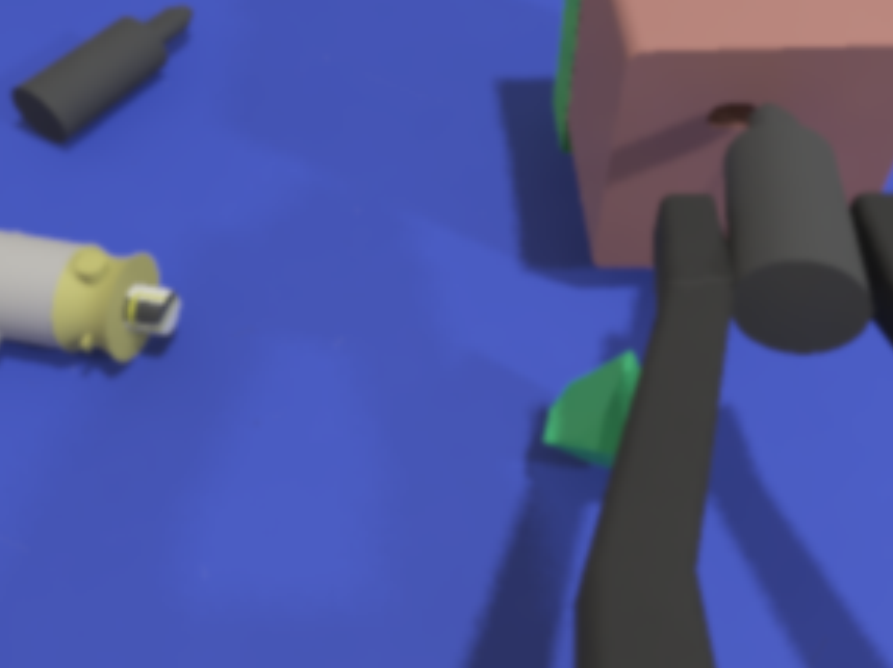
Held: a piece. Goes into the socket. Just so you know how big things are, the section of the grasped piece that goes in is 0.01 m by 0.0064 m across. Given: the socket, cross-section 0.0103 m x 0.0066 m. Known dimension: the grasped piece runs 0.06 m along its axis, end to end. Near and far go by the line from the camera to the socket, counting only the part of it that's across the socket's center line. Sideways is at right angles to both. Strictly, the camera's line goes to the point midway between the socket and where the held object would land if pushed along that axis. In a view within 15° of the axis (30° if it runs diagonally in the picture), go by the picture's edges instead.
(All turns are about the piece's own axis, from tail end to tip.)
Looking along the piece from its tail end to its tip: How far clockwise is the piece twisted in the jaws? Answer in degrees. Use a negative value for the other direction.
13

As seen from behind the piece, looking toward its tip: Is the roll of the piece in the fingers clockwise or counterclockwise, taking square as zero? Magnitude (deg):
13 deg clockwise

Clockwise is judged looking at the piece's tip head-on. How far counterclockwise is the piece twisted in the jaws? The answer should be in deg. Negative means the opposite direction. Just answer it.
13

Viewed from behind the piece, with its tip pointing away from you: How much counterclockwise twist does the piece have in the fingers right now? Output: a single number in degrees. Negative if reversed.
-13
